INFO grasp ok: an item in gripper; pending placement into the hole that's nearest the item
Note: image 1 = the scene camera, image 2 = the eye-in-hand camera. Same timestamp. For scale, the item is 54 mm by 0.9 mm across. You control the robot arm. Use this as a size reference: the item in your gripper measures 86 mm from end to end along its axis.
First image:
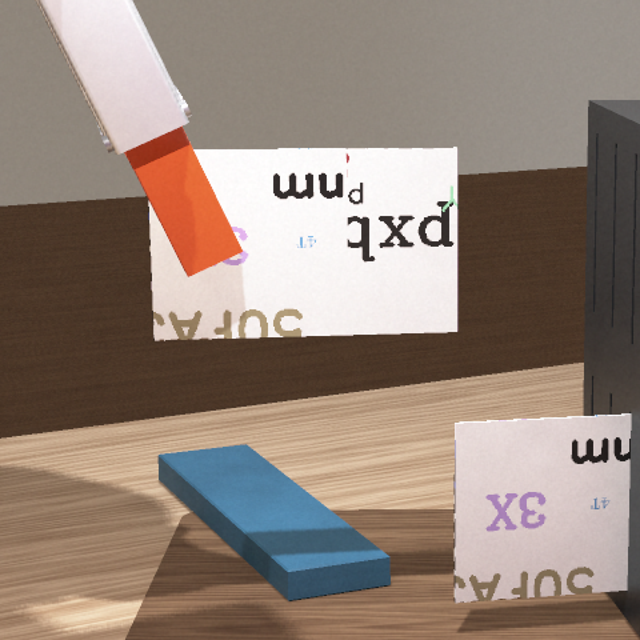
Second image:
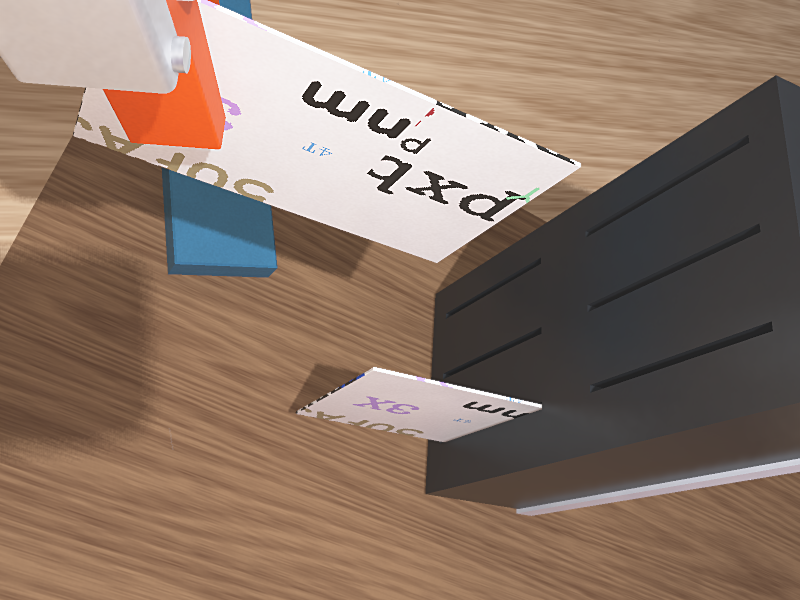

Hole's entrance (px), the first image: [614, 236]
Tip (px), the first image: [457, 240]
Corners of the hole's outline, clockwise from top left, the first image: [615, 143], [617, 144], [613, 327], [611, 326]
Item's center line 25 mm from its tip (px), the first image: [370, 242]
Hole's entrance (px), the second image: [663, 272]
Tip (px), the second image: [500, 219]
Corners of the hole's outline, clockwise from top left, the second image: [588, 304], [758, 223], [759, 232], [588, 311]
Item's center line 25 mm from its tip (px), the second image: [398, 180]
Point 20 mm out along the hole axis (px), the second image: [597, 251]
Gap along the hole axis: 46.7 mm
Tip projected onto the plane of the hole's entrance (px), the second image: [663, 273]
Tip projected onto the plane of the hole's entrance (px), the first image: [614, 237]

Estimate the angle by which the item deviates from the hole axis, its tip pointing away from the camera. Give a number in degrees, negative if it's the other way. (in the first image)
-3

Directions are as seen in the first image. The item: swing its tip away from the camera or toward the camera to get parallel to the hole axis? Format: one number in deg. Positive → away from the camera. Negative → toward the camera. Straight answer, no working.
3

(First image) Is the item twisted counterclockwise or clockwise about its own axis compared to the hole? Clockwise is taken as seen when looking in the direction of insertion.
Clockwise

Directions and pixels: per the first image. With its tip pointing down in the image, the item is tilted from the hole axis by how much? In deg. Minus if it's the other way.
0

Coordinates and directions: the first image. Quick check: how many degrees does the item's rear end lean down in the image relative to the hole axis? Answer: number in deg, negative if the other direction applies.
0

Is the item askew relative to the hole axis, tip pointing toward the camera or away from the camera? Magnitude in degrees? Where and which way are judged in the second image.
2° toward
